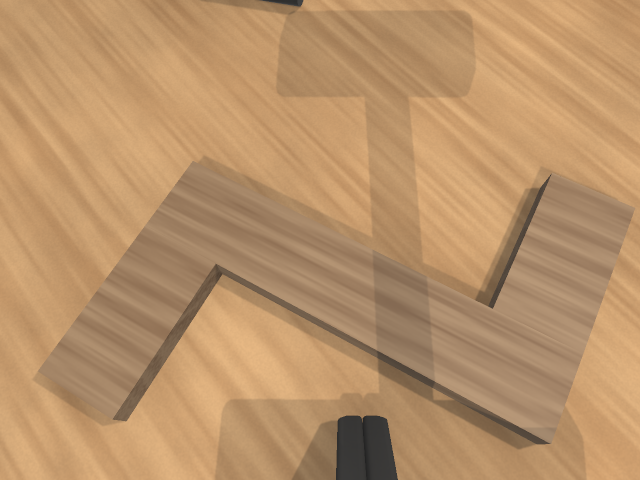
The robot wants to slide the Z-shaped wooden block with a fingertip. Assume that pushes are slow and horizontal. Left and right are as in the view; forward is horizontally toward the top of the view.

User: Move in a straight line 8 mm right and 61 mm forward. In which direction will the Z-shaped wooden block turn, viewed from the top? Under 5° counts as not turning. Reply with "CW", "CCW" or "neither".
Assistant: CCW
